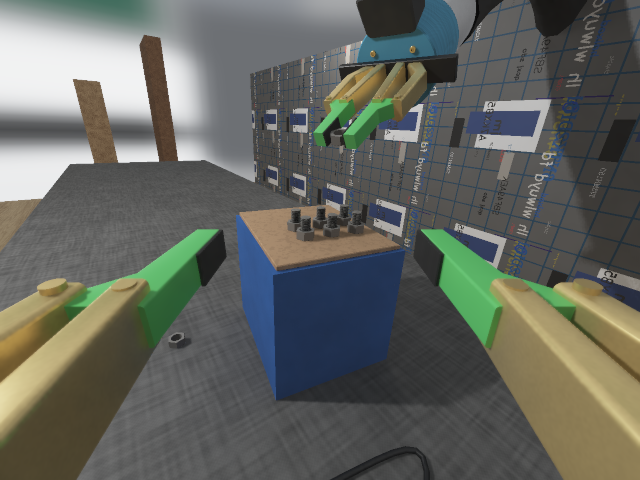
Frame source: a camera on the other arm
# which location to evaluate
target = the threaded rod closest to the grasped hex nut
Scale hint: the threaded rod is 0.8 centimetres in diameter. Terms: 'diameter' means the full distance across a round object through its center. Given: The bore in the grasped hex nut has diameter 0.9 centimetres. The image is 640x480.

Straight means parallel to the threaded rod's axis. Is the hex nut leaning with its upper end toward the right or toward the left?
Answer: Its upper end is leaning toward the left.
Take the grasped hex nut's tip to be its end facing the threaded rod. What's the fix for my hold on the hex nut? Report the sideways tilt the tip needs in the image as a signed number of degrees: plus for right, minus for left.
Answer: -8°
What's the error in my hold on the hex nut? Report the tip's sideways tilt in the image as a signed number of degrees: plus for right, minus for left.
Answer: 8°
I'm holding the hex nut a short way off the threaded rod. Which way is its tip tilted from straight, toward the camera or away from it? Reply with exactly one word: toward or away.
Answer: away
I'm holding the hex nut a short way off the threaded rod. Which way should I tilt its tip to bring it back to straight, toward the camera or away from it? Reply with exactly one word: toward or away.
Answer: toward
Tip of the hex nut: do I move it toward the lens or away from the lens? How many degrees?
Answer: Toward the lens, 21°
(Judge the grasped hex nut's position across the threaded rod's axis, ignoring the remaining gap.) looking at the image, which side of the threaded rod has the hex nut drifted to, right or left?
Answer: right
